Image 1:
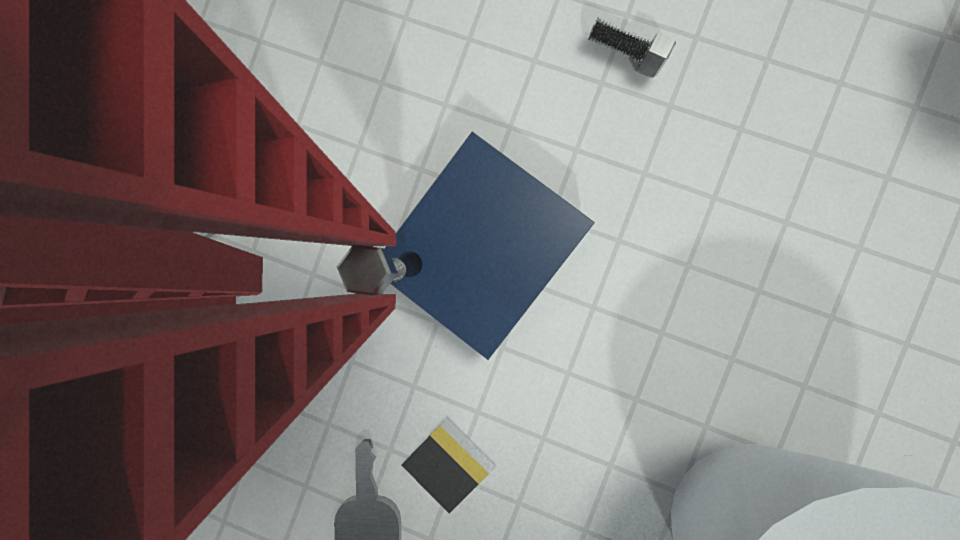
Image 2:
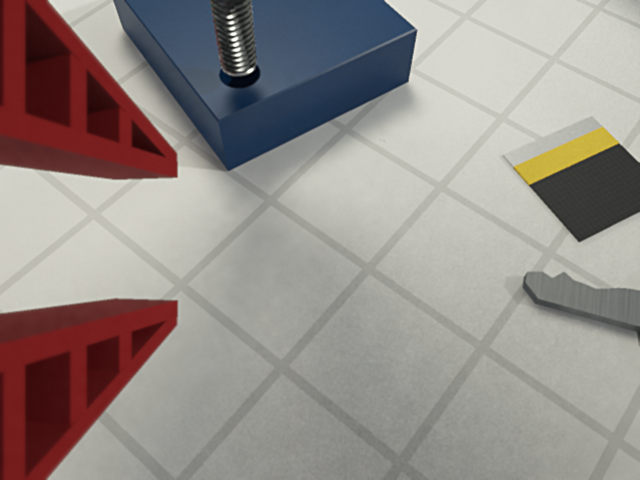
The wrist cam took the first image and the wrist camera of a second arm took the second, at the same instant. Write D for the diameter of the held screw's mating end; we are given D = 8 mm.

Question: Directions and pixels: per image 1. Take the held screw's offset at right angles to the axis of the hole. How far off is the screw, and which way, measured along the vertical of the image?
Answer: 2.1 mm toward the bottom

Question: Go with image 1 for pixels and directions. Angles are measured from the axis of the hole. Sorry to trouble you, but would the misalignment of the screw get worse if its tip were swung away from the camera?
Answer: Yes

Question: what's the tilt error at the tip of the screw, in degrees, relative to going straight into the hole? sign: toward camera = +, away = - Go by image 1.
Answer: -2°

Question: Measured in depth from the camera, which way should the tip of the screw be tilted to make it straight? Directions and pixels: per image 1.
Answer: Toward the camera

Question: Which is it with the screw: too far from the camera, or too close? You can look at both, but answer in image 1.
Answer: Too far from the camera, 3.4 mm.

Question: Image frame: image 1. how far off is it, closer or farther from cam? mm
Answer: farther, 3.4 mm

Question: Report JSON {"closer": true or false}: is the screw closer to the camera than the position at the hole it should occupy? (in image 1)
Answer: {"closer": false}
